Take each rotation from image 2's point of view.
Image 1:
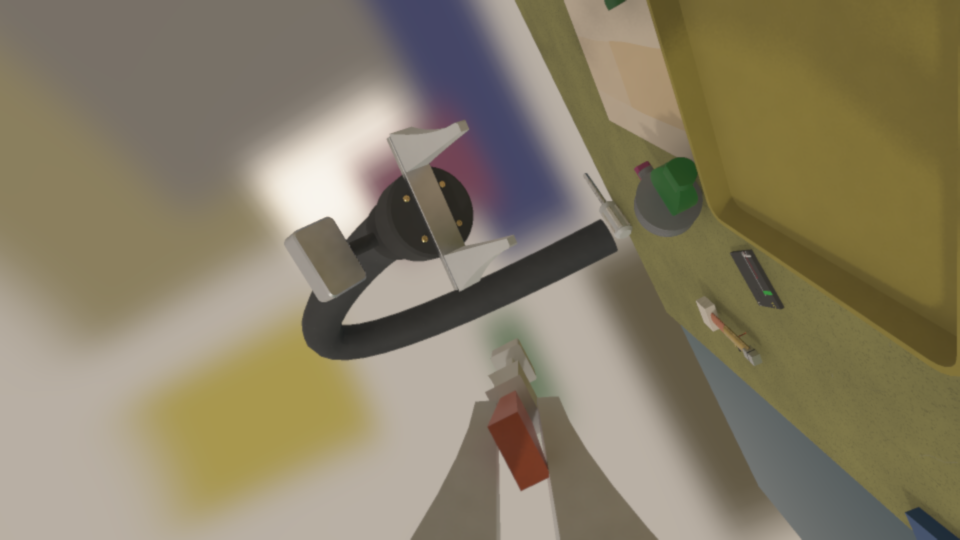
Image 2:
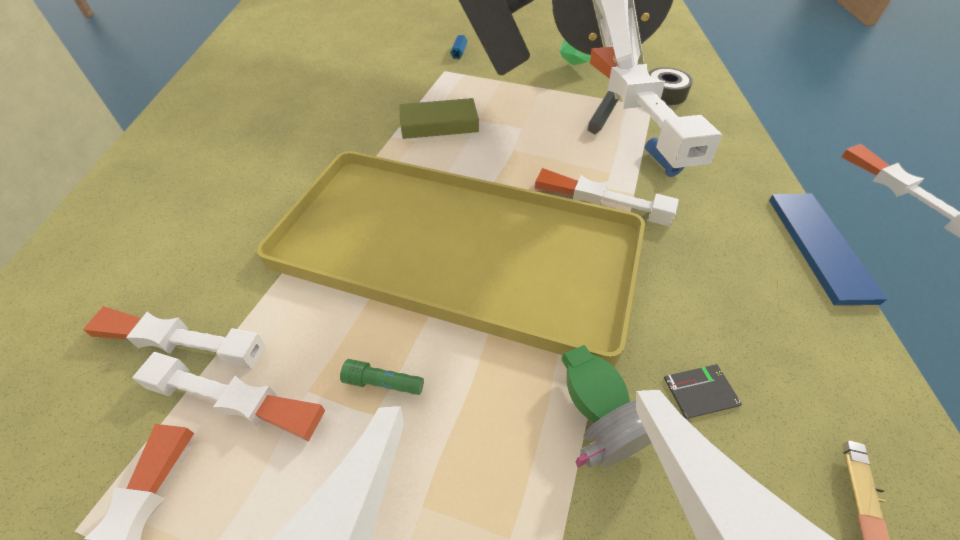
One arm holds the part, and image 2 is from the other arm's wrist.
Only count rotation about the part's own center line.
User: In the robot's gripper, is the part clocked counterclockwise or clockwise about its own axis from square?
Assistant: Clockwise
